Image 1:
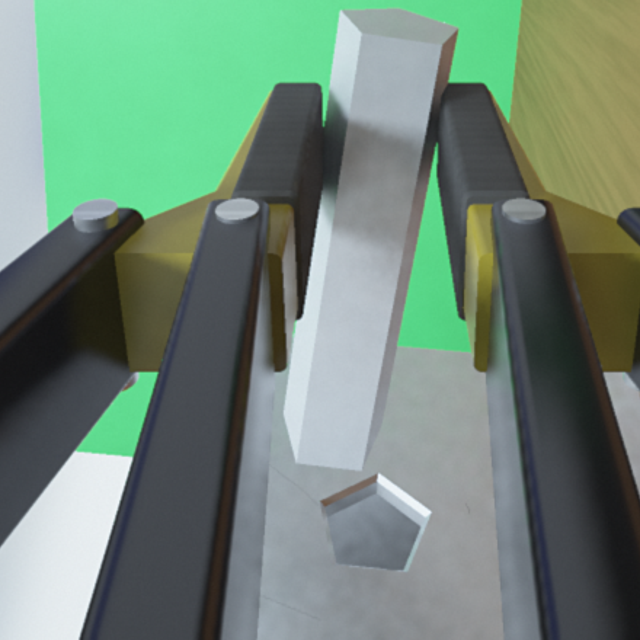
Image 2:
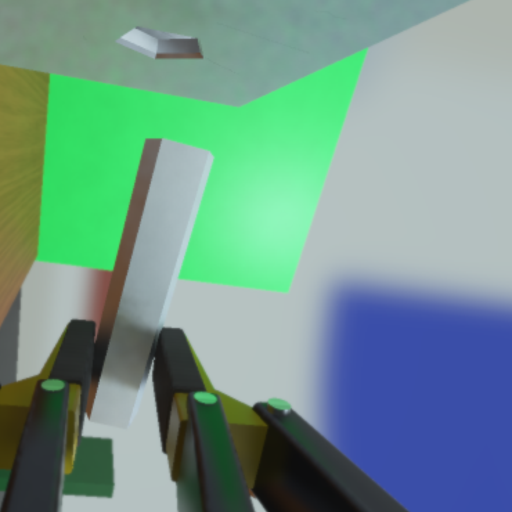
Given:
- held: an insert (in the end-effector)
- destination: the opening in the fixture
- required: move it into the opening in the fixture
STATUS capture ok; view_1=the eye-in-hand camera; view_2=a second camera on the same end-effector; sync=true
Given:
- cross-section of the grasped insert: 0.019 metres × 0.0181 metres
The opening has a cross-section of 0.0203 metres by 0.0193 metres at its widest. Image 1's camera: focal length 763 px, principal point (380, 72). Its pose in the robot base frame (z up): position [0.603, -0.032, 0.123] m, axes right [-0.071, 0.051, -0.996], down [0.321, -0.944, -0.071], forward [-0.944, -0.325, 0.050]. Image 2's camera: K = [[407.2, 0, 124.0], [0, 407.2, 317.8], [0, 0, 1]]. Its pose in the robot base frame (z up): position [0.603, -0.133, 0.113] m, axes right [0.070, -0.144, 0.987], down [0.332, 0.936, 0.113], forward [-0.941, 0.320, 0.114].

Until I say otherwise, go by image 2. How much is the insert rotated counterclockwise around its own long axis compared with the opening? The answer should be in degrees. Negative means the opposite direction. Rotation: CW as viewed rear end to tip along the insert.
4

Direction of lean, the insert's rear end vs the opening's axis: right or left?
Left

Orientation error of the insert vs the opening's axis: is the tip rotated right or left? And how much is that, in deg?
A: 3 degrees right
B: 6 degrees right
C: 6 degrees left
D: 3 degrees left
B

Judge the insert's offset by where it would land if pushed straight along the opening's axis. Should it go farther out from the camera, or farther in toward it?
Farther in toward the camera, 2 mm.

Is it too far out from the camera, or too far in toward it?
Too far out from the camera, 2 mm.

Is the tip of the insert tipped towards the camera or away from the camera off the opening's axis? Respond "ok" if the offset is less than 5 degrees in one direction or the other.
ok
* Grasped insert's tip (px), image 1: (331, 431)
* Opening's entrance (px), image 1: (373, 522)
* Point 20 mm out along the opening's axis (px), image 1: (378, 442)
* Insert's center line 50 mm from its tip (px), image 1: (371, 198)
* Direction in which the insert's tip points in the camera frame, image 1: [-0.15, 0.93, 0.32]
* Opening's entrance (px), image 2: (161, 45)
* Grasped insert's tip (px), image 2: (181, 147)
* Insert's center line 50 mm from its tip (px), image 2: (133, 323)
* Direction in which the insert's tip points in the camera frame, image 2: [0.24, -0.92, -0.31]
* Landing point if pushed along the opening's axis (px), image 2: (198, 53)
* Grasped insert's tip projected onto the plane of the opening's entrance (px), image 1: (328, 517)
